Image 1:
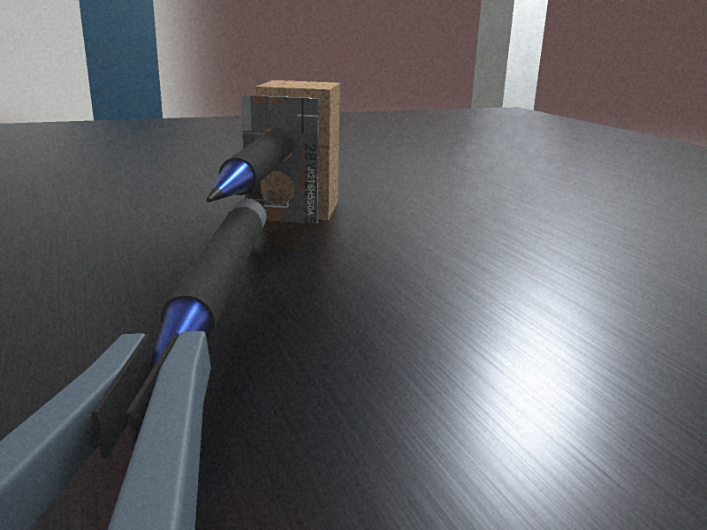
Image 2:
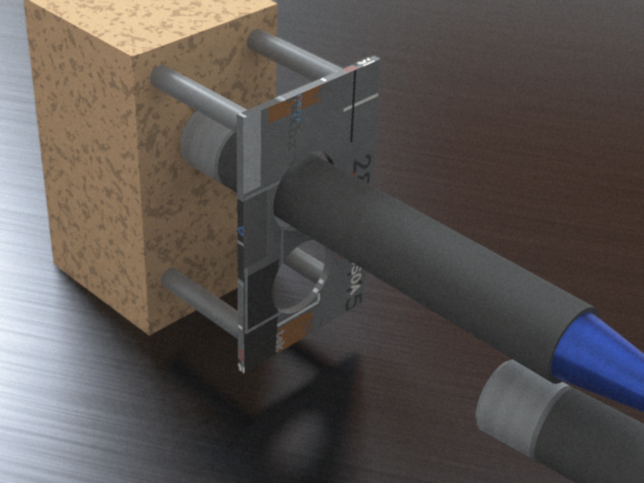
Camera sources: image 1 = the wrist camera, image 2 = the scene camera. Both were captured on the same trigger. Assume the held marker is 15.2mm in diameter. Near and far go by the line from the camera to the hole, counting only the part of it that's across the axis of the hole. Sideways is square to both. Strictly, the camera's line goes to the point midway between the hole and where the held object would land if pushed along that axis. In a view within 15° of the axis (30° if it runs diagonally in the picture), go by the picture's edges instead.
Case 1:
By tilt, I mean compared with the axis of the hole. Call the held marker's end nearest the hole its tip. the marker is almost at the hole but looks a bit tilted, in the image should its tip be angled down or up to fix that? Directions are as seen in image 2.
its tip should be angled up.

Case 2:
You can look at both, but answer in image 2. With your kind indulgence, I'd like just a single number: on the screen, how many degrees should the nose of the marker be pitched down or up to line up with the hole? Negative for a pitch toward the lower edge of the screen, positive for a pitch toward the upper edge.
+4°

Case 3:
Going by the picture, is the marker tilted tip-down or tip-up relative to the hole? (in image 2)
tip-down

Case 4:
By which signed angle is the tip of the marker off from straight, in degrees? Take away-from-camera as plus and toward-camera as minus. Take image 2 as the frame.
-4°

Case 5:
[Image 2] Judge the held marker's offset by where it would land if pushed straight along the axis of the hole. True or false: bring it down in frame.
True

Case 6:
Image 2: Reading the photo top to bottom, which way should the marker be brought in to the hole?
Toward the bottom

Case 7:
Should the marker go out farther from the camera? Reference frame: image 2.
Yes

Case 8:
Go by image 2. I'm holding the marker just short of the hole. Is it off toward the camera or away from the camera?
It's off toward the camera.

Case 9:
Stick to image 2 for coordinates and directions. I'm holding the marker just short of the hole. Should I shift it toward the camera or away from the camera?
I should shift it away from the camera.
